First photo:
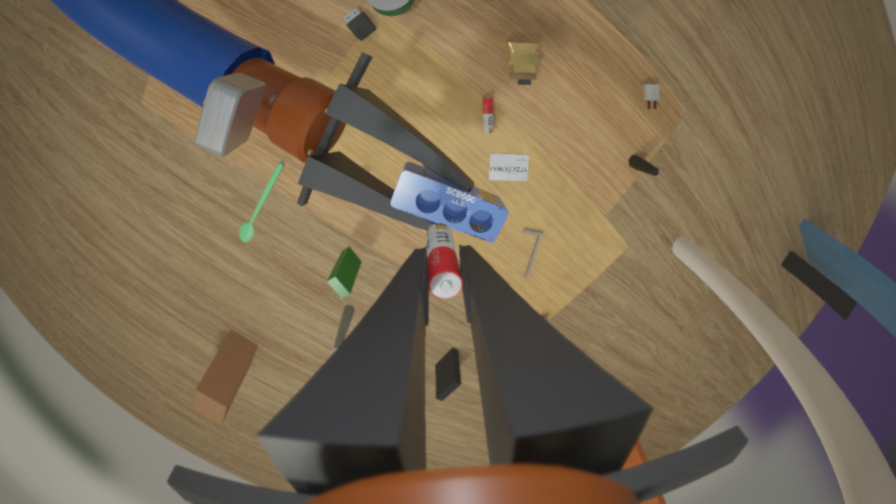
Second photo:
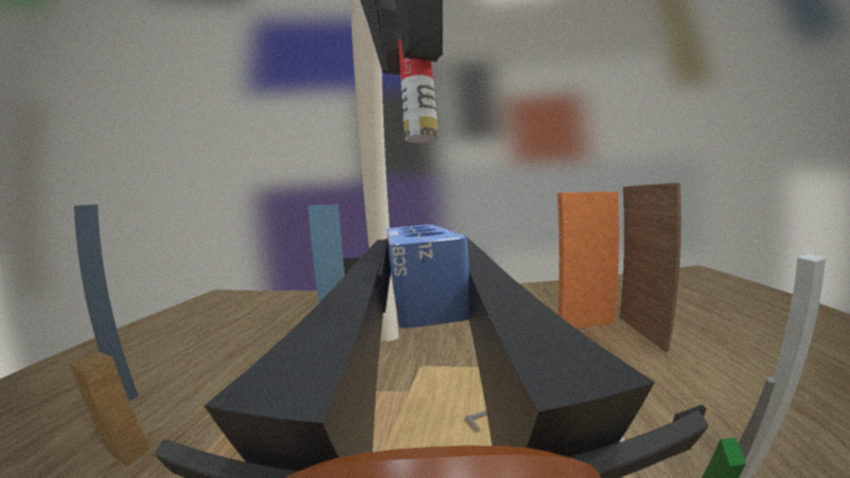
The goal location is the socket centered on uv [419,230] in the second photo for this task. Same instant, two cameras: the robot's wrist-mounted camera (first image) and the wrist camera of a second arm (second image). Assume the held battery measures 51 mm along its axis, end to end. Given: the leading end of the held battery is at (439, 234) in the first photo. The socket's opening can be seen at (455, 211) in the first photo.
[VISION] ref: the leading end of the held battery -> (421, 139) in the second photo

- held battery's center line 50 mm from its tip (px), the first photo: (445, 285)
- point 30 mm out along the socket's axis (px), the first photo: (458, 229)
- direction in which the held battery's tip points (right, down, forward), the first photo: [-0.08, -0.47, 0.88]
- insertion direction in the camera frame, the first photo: [-0.04, -0.45, 0.89]
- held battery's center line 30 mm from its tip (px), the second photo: (416, 76)
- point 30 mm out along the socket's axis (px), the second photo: (413, 165)
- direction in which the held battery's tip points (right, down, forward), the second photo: [0.07, 1.00, 0.07]
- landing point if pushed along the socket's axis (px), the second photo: (429, 231)
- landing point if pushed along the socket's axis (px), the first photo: (438, 210)

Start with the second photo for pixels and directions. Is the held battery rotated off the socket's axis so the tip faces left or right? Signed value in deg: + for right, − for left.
-1

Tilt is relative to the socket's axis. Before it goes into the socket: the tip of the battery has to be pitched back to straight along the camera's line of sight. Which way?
Away from the lens

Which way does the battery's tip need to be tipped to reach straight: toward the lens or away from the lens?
Away from the lens, by 3°.

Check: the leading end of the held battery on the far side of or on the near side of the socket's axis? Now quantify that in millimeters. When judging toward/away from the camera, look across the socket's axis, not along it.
near side, 10.4 mm

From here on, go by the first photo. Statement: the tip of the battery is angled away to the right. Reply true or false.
false

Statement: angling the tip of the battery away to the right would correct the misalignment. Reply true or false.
true
